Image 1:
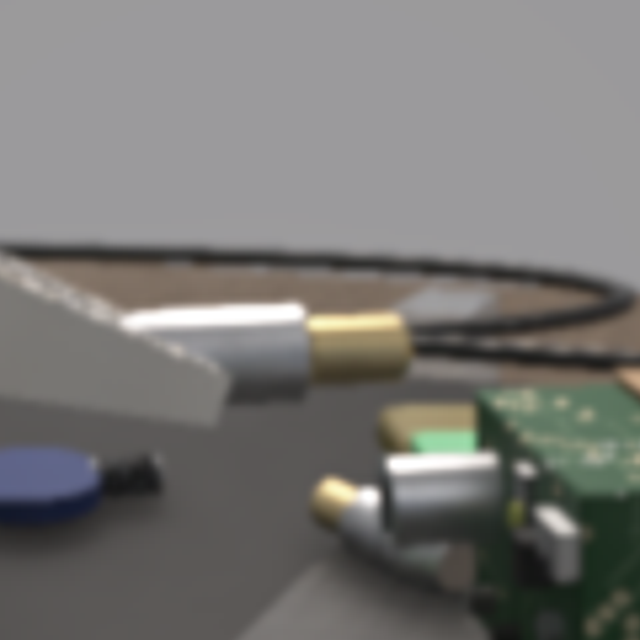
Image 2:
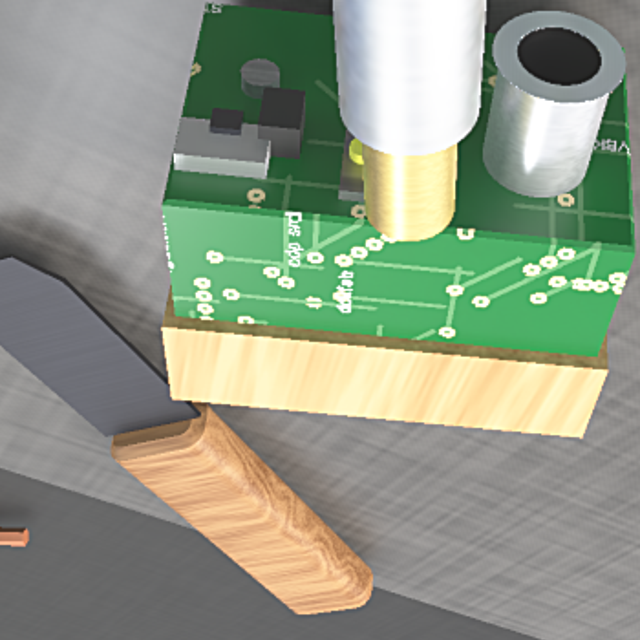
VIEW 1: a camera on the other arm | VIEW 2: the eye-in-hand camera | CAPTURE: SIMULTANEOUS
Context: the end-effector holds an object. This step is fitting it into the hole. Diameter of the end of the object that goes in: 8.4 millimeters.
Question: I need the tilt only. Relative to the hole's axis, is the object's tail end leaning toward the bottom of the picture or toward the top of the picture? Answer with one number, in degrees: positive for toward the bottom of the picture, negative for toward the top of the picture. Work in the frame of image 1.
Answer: 0
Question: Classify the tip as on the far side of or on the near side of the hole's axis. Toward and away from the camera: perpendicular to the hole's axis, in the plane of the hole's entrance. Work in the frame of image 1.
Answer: near side
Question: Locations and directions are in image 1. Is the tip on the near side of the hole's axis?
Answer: yes
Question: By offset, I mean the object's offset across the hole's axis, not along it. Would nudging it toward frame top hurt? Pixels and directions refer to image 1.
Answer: Yes
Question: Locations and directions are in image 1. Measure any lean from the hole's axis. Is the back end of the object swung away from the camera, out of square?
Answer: No
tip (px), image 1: [405, 349]
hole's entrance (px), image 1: [386, 504]
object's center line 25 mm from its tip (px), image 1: [212, 358]
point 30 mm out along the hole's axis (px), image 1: [167, 516]
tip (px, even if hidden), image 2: [409, 215]
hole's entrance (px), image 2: [559, 56]
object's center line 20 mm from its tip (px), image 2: [409, 48]
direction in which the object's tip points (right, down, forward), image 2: [0.00, 0.52, 0.86]
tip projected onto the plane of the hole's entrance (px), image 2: [409, 217]
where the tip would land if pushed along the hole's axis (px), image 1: [408, 349]
